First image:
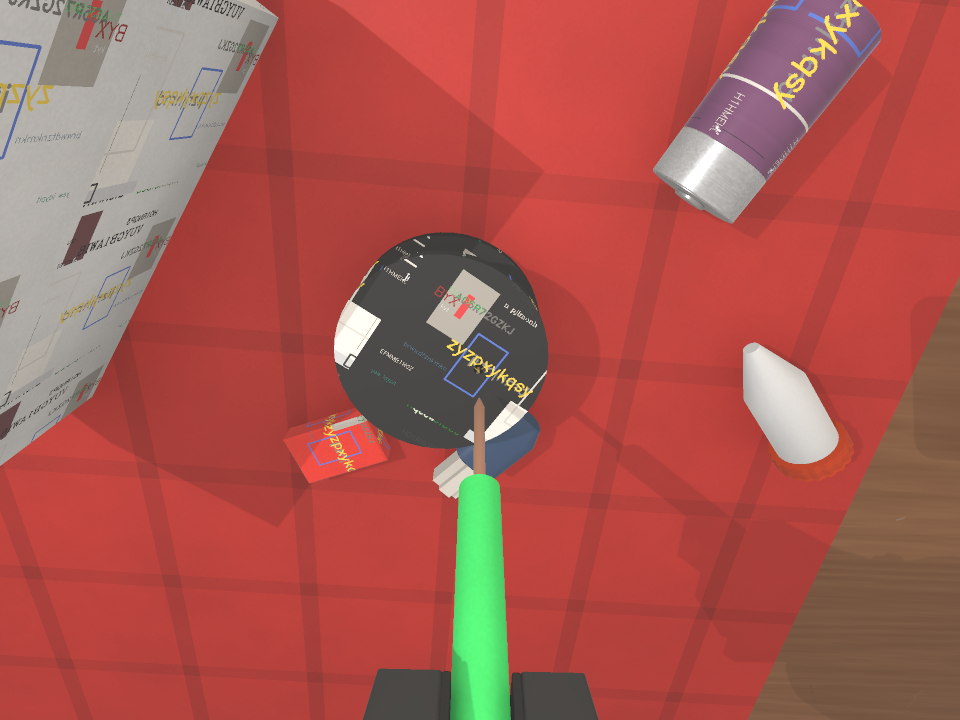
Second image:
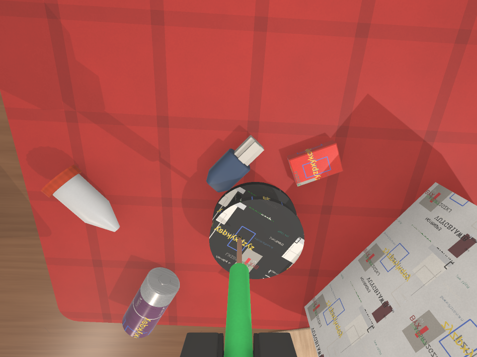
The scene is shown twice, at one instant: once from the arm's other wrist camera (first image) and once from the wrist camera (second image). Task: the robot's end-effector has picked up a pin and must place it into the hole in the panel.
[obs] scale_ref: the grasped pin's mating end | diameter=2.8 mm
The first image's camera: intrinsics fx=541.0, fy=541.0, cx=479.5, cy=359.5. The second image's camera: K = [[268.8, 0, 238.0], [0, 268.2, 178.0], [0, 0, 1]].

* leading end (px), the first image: (479, 398)
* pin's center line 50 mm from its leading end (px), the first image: (479, 547)
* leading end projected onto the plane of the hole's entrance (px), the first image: (479, 386)
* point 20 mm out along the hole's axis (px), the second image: (240, 259)
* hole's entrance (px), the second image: (239, 238)

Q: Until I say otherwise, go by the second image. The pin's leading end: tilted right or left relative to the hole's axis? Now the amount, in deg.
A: 0°

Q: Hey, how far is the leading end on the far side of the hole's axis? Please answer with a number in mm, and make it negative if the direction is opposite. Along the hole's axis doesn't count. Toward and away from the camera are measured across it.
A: -5.4

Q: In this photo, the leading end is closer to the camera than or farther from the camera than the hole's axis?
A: closer
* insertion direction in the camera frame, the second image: [0.00, -0.38, 0.93]
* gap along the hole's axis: 7.2 mm
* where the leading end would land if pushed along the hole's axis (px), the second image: (239, 231)
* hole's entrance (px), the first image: (478, 369)
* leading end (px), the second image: (239, 237)

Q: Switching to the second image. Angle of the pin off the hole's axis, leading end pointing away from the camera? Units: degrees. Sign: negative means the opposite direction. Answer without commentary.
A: 7

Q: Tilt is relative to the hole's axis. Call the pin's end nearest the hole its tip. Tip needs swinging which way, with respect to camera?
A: Toward the camera.
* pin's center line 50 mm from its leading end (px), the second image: (239, 293)

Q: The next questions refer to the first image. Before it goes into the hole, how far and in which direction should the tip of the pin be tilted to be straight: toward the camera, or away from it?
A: 7° away from the camera

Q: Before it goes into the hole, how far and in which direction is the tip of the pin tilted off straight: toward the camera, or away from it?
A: 7° toward the camera
